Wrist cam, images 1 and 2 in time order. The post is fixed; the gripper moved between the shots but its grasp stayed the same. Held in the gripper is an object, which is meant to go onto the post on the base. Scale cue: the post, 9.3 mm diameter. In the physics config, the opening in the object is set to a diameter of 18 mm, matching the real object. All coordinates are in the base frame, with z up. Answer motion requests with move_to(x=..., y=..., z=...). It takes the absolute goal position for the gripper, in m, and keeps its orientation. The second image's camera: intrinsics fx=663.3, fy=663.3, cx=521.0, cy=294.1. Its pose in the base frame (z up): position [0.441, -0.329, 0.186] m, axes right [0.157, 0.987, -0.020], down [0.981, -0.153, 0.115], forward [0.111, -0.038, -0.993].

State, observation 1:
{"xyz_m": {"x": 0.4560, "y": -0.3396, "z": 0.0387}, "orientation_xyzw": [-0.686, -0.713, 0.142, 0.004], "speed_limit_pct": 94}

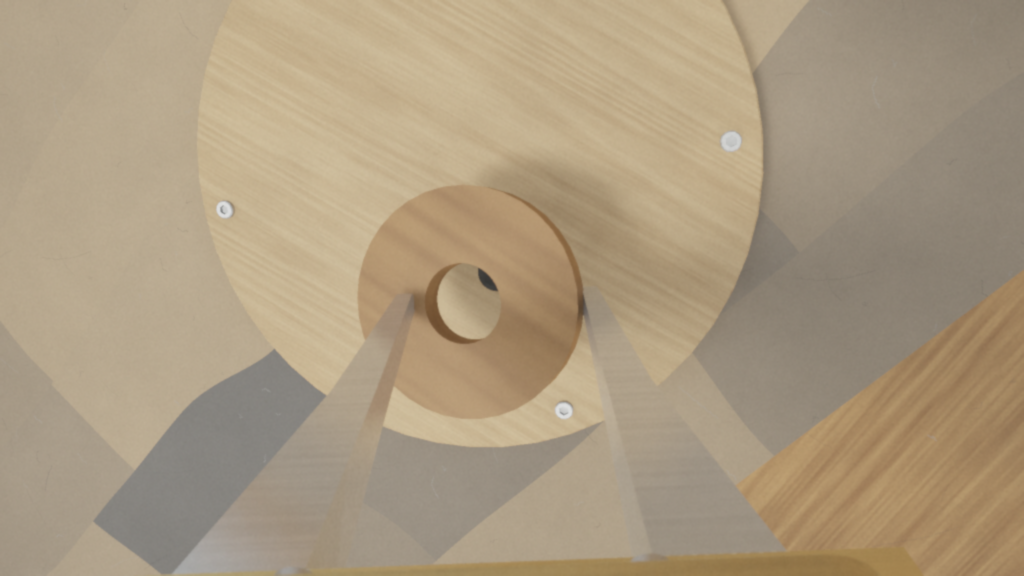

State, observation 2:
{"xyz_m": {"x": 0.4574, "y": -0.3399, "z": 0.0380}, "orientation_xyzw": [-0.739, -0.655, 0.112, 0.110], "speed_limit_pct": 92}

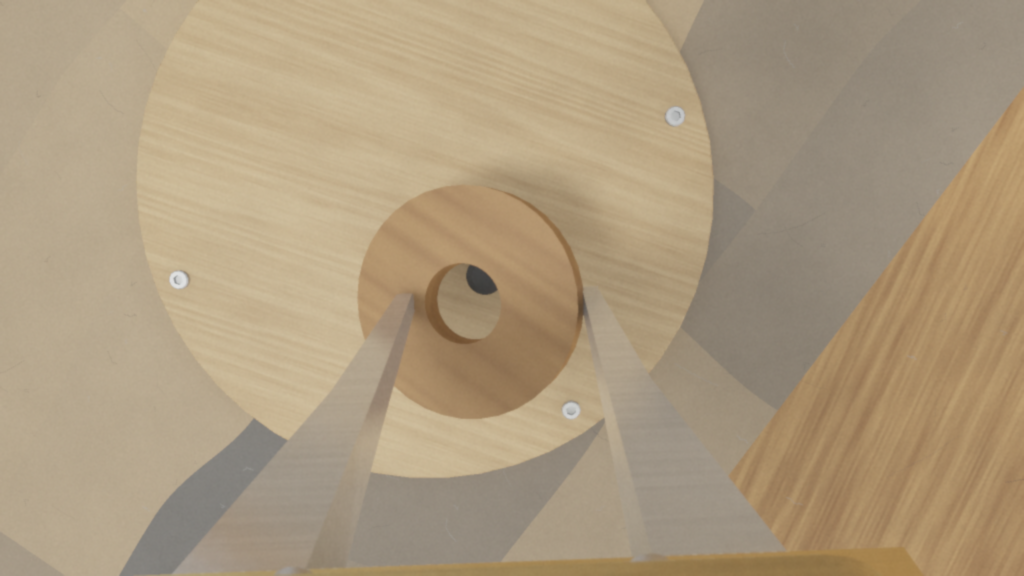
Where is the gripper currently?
{"x": 0.4574, "y": -0.3399, "z": 0.0380}

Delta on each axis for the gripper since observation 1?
{"x": 0.0014, "y": -0.0003, "z": -0.0007}
